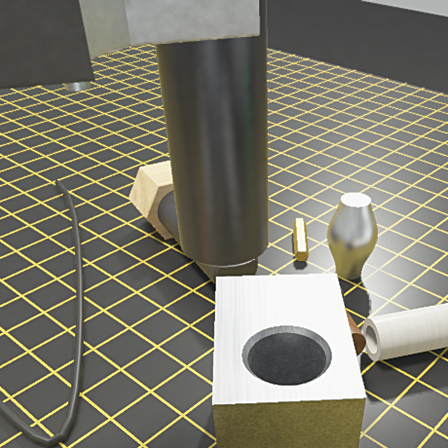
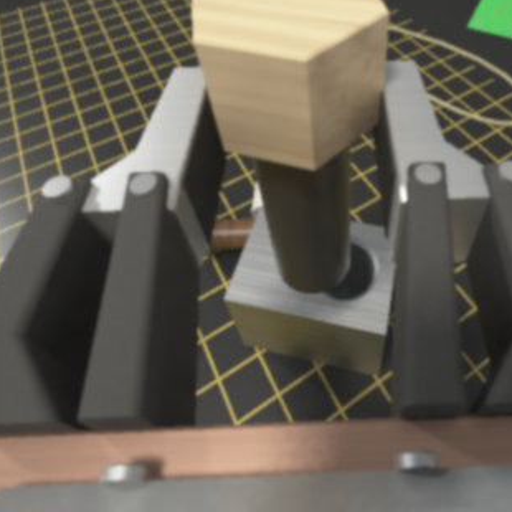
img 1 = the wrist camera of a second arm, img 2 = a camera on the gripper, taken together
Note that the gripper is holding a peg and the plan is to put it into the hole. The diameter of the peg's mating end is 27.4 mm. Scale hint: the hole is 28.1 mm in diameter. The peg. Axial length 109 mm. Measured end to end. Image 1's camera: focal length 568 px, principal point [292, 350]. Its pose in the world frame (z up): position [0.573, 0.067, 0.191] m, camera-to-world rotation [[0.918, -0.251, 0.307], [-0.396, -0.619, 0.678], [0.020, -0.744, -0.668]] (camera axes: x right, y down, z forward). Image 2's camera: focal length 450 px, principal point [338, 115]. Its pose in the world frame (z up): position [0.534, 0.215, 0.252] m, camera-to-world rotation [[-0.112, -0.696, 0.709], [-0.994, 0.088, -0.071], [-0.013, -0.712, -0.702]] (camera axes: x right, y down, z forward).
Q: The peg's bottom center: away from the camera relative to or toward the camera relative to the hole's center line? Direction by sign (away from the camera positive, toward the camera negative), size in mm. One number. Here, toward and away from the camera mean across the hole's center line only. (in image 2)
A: -17
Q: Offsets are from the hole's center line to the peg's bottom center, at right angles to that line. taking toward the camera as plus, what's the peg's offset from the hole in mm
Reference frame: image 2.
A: +17 mm
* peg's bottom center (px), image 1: [225, 245]
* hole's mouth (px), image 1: [287, 353]
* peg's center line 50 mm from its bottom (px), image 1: [213, 75]
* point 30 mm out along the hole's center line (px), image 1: [288, 284]
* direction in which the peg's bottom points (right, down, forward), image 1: [-0.02, 0.74, 0.67]
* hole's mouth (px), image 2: [344, 266]
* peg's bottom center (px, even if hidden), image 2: [313, 259]
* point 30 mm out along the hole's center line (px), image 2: [344, 232]
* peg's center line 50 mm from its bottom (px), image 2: [304, 177]
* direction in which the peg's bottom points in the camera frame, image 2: [0.01, 0.71, 0.70]
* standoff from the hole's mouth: 40 mm
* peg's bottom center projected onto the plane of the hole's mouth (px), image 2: [318, 304]
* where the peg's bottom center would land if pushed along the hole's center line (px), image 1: [231, 341]
